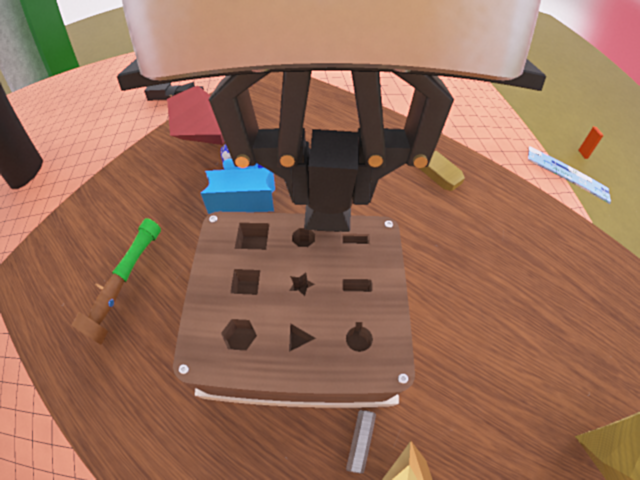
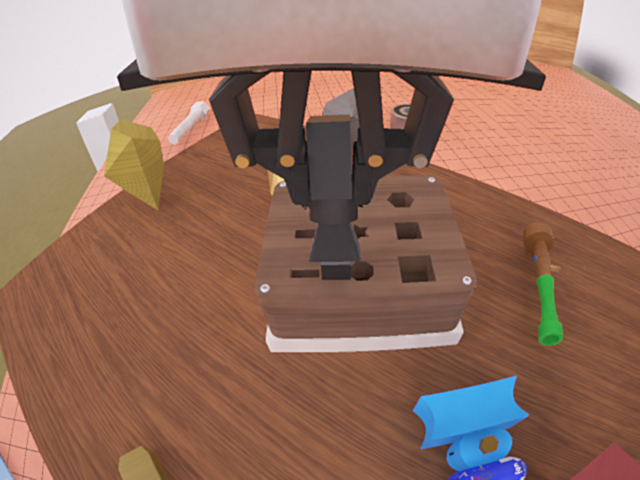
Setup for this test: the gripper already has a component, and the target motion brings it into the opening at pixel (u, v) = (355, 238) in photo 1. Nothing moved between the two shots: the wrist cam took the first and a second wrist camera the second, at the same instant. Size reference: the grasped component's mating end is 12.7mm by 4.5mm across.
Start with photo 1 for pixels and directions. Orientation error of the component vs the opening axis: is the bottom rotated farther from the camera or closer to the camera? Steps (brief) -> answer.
Bottom at [326, 227]
50 mm back along its center line: [331, 177]
If it were straight, that would be at [332, 150]
The difference has a component of 23.5 px closer to the camera
At about 1.85 px/mm, that's 23.5 / 1.85 = 12.7 mm
Its back end leans asin(12.7 / 50) = 15° that way, so its bottom points farther from the camera
Answer: farther
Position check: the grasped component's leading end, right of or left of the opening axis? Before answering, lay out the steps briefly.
Bottom at [326, 227], opening at [355, 238]
Gap along the axis ≈ 2.2 mm
Pushed straight in, it lands at [326, 229]
Its miss has a component of 29.7 px left
Scale that way ≈ 2.02 px/mm
Offset = 29.7 / 2.02 = 14.7 mm
Answer: left
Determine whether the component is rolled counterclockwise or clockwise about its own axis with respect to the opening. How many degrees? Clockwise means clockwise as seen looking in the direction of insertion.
clockwise, 2 degrees
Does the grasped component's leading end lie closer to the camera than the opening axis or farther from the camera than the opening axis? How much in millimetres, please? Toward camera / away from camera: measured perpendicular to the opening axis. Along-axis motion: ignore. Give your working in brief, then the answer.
Photo 1: bottom at [326, 227], opening at [355, 238]
Photo 2: bottom at [336, 277], opening at [305, 272]
Let g be the gap along the axis, d the offset away from photo 1's camera, and s the offset to the right in photo 1
s ≈ -14.8 mm
In photo 1 it looks 2.9 mm out along the axis: 0.57 g + 0.82 d + 0.06 s = 2.9
In photo 2 it looks -4.2 mm out along the axis: 0.64 g - 0.73 d + 0.23 s = -4.2
Solving: g = 2.2 mm, d = 3.1 mm
Answer: farther, 3.1 mm
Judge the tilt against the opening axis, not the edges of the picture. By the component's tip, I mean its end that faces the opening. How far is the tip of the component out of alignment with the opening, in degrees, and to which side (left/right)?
2 degrees, left
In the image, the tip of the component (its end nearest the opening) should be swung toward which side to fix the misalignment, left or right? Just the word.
right
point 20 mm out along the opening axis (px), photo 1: [360, 213]
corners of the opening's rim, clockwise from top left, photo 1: [342, 234], [368, 235], [368, 243], [342, 242]
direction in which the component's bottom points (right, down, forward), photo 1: [-0.05, 0.34, 0.94]
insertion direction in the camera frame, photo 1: [-0.05, 0.57, 0.82]
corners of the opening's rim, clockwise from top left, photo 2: [291, 269], [319, 268], [319, 276], [291, 276]
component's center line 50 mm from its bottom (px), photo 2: [331, 167]
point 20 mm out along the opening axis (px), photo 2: [300, 242]
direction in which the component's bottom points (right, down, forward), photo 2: [0.05, 0.87, 0.49]
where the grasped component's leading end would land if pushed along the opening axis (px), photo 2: [336, 280]
